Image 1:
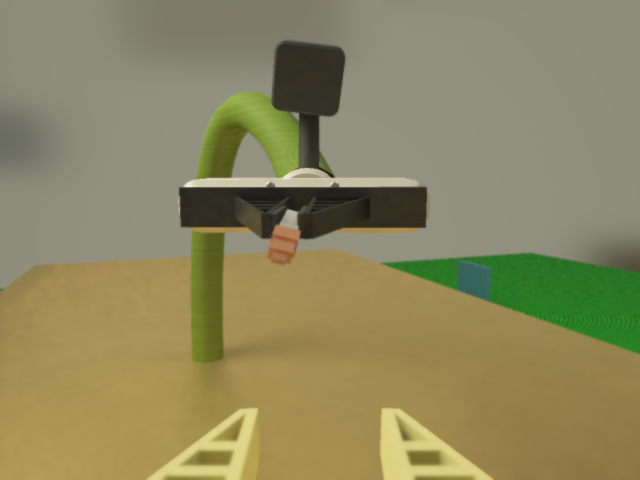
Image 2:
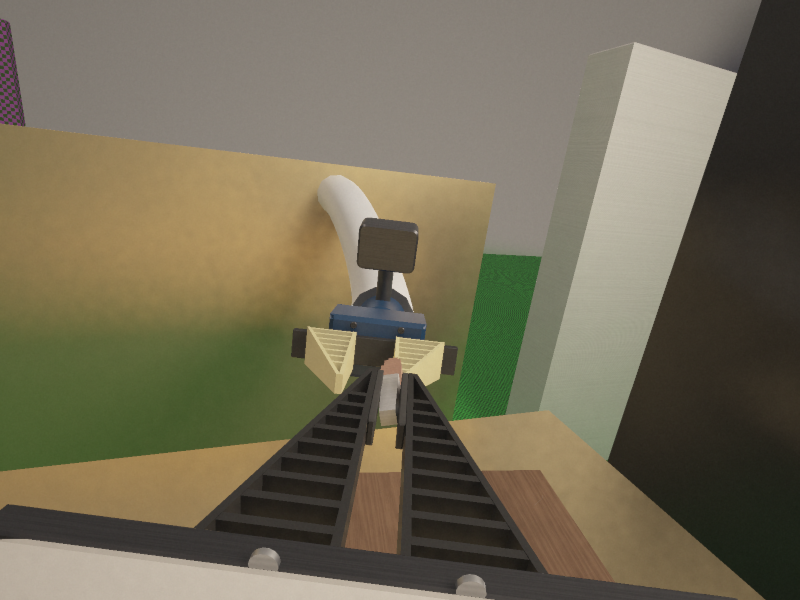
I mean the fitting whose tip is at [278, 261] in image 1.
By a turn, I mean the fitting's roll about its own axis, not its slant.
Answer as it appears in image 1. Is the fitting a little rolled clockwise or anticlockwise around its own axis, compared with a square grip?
Clockwise
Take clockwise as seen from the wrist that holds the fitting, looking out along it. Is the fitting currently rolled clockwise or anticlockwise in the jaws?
Anticlockwise
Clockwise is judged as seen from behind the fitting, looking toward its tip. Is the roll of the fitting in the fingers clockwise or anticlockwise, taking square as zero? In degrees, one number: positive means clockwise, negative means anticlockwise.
-15
